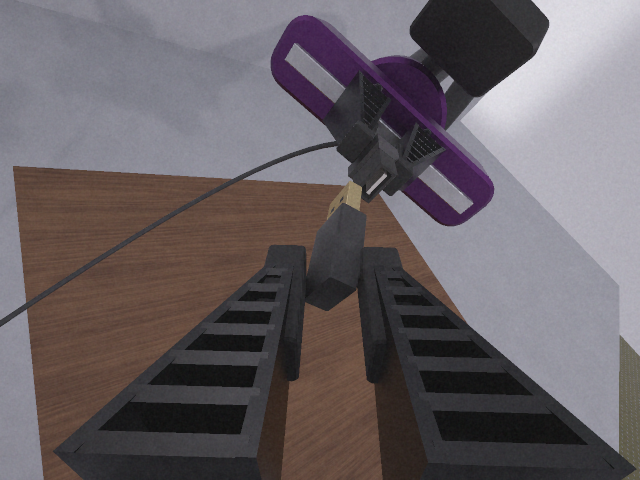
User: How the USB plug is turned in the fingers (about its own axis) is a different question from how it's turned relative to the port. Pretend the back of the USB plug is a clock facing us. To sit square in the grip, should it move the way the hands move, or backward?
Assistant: It should move backward, 28°.
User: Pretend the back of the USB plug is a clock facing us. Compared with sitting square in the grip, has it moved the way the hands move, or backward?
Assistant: It has moved the way the hands move, 28°.
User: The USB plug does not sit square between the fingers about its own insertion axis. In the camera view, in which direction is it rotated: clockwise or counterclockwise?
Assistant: Clockwise
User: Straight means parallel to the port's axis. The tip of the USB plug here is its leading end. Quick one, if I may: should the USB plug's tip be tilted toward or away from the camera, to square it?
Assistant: Away
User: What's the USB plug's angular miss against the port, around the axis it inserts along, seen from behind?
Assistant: 6 degrees counterclockwise
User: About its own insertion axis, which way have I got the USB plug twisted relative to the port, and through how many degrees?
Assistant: Counterclockwise, through 6 degrees.
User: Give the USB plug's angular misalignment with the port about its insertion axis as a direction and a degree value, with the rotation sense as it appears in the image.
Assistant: anticlockwise 6 deg
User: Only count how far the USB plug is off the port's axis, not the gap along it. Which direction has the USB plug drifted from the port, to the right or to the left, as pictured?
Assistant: It has drifted to the left.
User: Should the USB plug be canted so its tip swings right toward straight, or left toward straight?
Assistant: Left
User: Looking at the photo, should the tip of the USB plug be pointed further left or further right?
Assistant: It should be pointed further left.
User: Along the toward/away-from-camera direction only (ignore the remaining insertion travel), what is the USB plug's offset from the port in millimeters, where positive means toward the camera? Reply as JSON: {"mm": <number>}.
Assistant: {"mm": 5}
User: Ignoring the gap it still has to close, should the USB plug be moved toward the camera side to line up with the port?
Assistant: No
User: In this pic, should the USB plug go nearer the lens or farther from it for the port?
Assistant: Farther
